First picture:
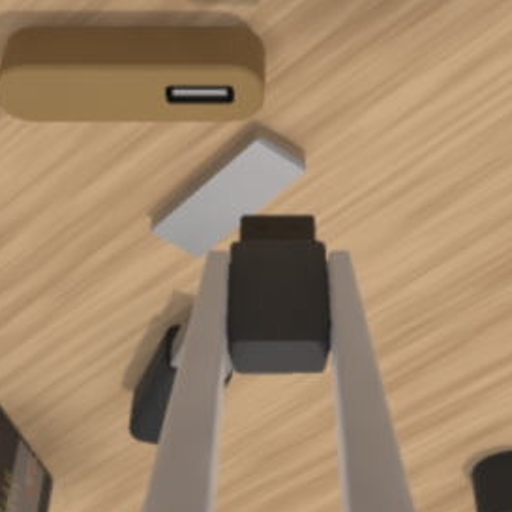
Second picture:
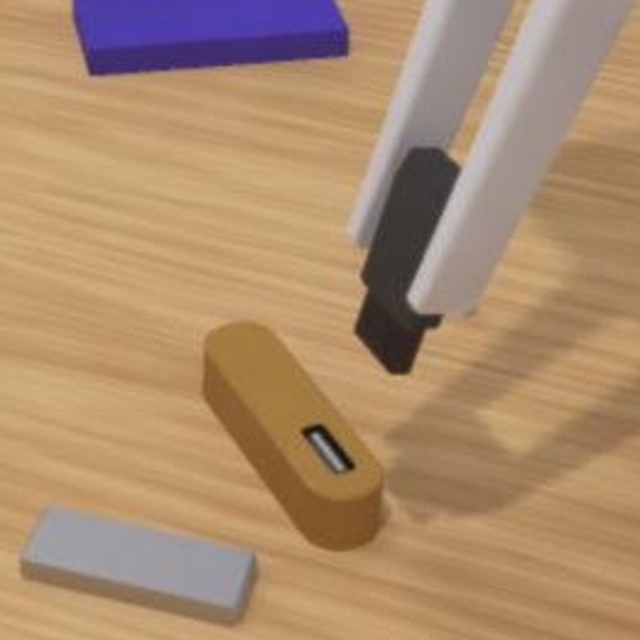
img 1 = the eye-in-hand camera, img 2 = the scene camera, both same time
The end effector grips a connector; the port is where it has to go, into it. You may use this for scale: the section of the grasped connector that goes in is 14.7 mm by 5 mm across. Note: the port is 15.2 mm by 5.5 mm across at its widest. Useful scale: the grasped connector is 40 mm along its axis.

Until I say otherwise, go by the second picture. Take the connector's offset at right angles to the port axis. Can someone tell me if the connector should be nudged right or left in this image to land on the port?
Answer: It should be nudged left.

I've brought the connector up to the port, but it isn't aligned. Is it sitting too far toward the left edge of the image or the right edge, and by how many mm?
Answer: The right edge, 8 mm

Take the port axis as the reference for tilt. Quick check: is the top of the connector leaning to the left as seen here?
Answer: No.

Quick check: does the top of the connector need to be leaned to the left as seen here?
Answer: Yes.

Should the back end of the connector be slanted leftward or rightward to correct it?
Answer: It should be slanted leftward.

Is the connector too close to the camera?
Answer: Yes.

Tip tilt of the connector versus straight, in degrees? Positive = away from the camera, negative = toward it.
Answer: -7°
